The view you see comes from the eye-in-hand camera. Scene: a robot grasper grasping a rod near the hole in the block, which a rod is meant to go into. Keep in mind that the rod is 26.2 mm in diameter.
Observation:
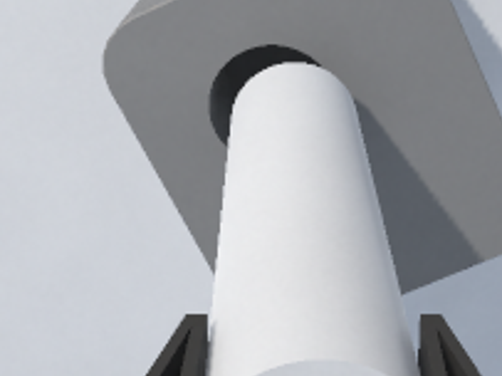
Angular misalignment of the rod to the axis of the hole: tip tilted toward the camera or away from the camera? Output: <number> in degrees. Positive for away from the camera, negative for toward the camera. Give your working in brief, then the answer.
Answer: If it were straight, the rod would be seen about 21° from end-on
It's seen about 23° from end-on
Its back end leans 23 - 21 = 2° away from the camera, so its tip points toward the camera
So: -2
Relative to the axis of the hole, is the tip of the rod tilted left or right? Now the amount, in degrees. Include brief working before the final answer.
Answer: Tip at (294, 121)
50 mm back along its center line: (302, 246)
If it were straight, that would be at (287, 238)
The difference has a component of 15.9 px right
At about 6.42 px/mm, that's 15.9 / 6.42 = 2.5 mm
Its back end leans asin(2.5 / 50) = 3° that way, so its tip points left
So: left, 3°
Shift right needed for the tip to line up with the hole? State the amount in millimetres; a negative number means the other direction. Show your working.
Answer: Tip at (294, 121), hole at (272, 106)
Gap along the axis ≈ 7.2 mm
Pushed straight in, it lands at (294, 109)
Its miss has a component of 22.2 px right
Scale that way ≈ 4.63 px/mm
Offset = 22.2 / 4.63 = 4.8 mm
So: -4.8
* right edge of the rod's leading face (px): (356, 126)
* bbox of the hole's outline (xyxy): [208, 45, 337, 165]
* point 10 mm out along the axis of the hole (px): (270, 123)
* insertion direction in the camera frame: [0.00, -0.30, 0.96]
